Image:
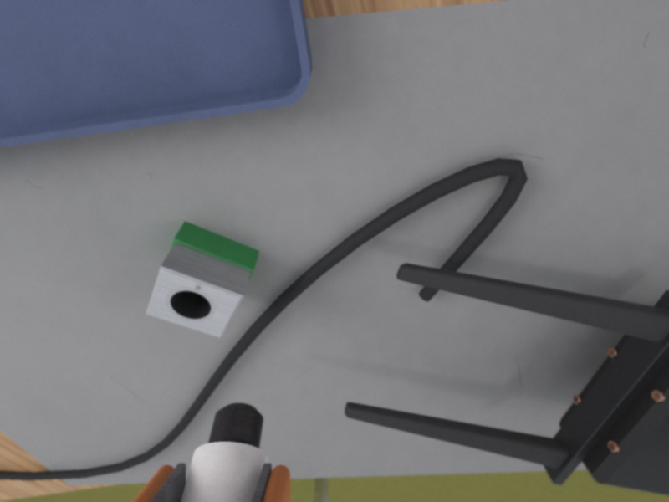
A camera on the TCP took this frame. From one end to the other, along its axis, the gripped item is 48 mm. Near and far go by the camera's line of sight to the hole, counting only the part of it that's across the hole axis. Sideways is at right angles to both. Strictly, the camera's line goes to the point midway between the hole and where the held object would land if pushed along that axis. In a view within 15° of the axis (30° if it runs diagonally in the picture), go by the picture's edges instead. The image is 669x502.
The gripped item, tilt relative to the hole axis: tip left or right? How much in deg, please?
left, 1 degree
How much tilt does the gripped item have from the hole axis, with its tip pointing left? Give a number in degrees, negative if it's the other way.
1
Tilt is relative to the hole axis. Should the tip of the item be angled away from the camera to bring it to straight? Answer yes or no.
yes
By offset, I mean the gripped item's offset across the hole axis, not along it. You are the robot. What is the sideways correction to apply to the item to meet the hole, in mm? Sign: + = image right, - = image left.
-28.3 mm
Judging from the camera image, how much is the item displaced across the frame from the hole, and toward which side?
28.3 mm toward the right
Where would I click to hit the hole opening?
(190, 305)
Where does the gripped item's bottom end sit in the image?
(241, 410)
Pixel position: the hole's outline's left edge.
(170, 299)
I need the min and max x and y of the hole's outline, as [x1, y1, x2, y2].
[170, 290, 211, 318]
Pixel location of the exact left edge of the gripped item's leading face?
(224, 407)
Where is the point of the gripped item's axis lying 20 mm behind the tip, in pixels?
(227, 479)
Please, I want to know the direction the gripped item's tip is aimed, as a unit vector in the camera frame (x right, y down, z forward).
[0.00, -0.65, 0.76]
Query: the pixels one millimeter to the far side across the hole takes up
1.7
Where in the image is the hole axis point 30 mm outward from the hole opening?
(161, 370)
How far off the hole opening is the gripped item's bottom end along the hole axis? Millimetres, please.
38.7 mm
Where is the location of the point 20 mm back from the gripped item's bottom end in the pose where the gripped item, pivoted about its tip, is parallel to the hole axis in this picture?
(226, 478)
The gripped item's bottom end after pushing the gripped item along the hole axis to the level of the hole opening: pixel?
(260, 321)
